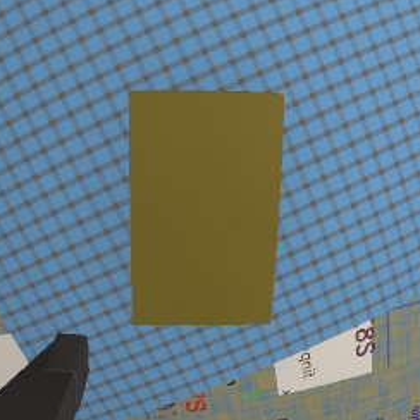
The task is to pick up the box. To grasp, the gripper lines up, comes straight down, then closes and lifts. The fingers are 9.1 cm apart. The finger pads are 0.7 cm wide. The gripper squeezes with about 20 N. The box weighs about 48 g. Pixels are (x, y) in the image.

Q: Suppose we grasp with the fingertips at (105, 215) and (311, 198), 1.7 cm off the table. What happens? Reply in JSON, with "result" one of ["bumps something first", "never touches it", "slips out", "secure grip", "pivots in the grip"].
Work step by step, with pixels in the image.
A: Way in: clear.
The fingers overlap it by 1.5 cm from their tips.
Width at the pads: 6.1 cm
Once gripped, the pads press on it about 5° from head-on.
Weight: about 48 g
Center of mass: (202, 206), 0.1 cm horizontally from the middle of where it's gripped
The pads can hold that.
Answer: {"result": "secure grip"}
